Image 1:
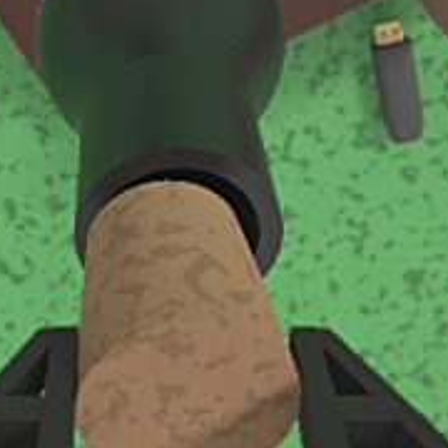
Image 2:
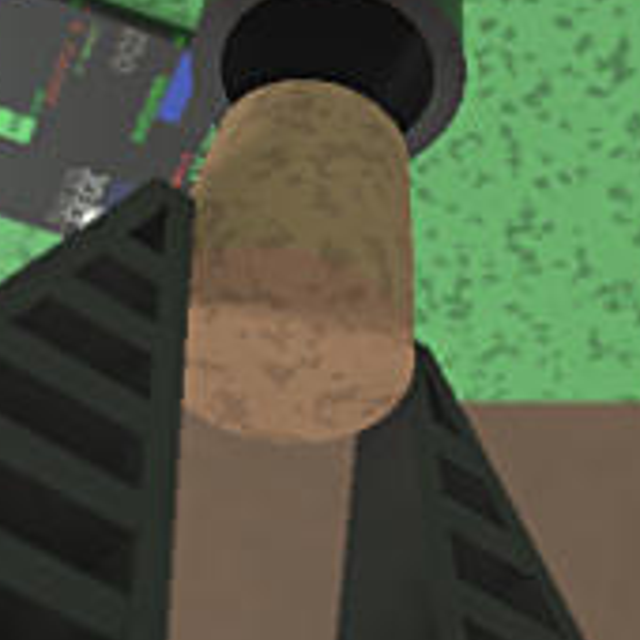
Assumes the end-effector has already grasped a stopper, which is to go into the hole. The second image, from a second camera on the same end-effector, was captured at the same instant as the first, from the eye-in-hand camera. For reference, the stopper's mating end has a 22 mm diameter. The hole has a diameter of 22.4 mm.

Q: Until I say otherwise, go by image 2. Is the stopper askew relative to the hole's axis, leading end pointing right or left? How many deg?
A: 2.7 degrees right
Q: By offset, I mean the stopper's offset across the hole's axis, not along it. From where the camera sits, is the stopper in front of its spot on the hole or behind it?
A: behind
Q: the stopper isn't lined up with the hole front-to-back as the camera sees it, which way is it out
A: back, away from the camera
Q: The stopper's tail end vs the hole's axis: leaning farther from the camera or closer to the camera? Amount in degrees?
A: 1.8 degrees closer
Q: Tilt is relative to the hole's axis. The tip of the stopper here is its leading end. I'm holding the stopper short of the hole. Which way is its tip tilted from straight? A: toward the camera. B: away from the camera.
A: B
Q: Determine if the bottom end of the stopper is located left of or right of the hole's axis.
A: Left
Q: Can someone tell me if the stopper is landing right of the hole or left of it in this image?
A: It's landing left of it.
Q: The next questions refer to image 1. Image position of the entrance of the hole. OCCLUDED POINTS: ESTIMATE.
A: (178, 235)
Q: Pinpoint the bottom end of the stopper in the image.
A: (163, 244)
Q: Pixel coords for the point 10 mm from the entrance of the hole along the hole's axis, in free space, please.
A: (183, 288)
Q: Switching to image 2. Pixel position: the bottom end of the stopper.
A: (311, 159)
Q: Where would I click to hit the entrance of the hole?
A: (327, 74)
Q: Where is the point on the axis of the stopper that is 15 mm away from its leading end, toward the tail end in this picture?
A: (292, 265)
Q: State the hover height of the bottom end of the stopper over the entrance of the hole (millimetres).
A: 7.3
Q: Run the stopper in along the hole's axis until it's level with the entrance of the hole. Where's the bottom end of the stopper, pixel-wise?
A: (316, 112)
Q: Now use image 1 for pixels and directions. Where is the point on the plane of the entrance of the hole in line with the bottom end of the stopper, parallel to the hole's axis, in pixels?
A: (161, 208)
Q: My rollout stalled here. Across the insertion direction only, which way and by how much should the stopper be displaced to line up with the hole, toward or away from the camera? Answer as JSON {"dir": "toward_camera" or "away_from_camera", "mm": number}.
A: {"dir": "away_from_camera", "mm": 4.9}
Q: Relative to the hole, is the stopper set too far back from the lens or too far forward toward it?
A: Too far forward toward the lens, 4.9 mm.
